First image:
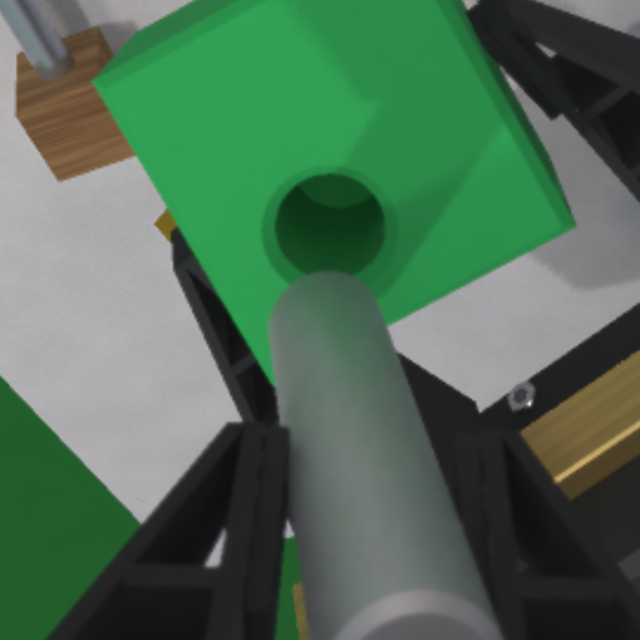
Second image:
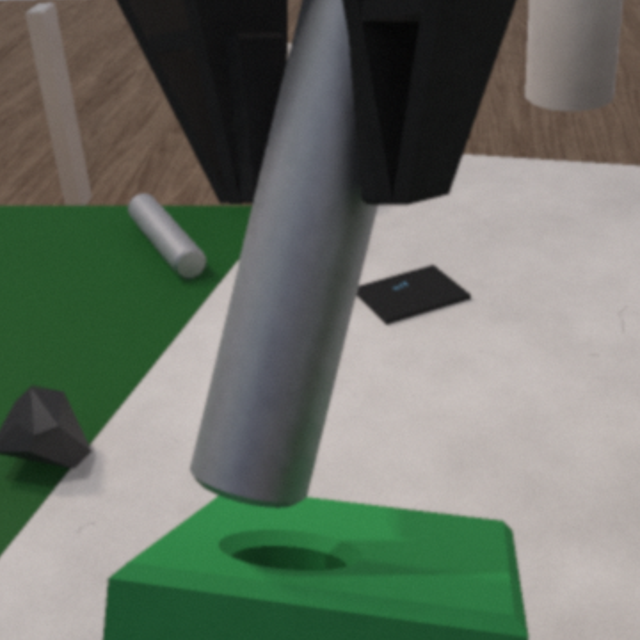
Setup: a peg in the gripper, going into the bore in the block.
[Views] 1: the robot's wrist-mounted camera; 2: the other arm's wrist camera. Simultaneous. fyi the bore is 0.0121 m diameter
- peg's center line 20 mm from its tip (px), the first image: (346, 411)
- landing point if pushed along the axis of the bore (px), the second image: (240, 560)
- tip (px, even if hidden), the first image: (325, 324)
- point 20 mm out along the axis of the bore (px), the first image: (319, 312)
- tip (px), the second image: (246, 489)
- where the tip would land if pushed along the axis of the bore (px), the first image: (328, 295)
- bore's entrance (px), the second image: (290, 548)
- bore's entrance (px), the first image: (329, 231)

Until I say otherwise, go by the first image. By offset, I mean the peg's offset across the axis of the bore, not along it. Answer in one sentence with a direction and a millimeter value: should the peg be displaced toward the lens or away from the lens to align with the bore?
It should be displaced 7.2 mm toward the lens.

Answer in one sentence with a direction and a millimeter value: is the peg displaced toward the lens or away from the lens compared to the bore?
It is displaced 7.2 mm away from the lens.
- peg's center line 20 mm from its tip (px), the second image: (294, 290)

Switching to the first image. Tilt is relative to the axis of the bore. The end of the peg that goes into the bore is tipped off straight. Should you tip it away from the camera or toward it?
toward

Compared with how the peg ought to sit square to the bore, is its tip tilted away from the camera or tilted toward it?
Away from the camera
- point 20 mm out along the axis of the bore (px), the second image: (306, 355)

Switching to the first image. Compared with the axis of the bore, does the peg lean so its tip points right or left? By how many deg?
left, 8.0°

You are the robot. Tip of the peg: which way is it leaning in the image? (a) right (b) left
b
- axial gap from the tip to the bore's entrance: 6.9 mm

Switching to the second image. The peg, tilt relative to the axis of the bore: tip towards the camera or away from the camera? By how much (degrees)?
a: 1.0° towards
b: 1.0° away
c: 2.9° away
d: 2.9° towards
c

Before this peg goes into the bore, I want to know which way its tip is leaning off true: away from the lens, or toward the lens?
Away from the lens

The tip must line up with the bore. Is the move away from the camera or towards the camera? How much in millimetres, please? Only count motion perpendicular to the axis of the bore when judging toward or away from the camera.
away, 5.4 mm

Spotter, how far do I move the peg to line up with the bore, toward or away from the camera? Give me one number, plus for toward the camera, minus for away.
-5.4 mm

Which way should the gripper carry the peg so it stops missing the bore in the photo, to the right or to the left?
It should carry it to the right.
